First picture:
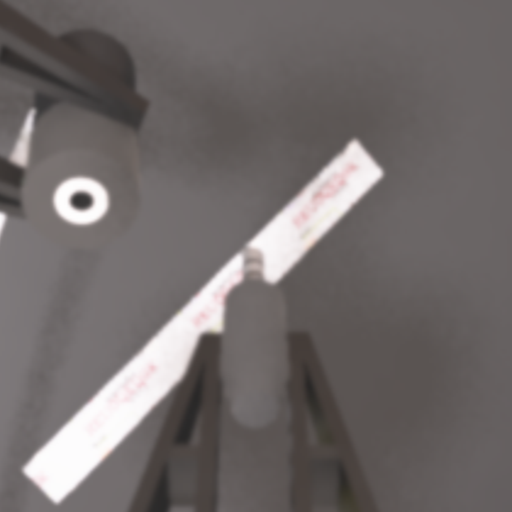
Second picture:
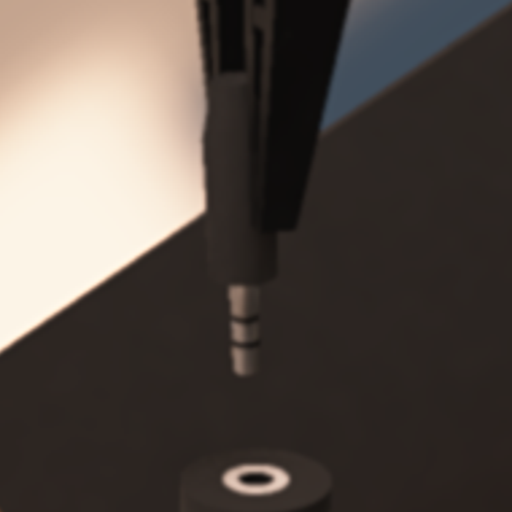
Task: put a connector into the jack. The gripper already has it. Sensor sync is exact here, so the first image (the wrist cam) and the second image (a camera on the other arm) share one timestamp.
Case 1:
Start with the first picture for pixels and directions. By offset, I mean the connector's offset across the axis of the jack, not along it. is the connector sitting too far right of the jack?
yes

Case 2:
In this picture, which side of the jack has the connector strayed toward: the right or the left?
It has strayed toward the right.

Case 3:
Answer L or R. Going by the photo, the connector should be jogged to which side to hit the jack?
L

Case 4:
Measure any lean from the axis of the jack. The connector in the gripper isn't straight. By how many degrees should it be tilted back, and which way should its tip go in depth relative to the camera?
5°, tip toward the camera

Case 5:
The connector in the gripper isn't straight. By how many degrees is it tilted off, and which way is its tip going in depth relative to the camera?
5°, tip away from the camera

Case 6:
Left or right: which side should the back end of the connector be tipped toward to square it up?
Right

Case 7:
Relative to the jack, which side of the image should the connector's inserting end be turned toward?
Left

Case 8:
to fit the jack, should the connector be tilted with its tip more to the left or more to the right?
left

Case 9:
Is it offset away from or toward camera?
Away
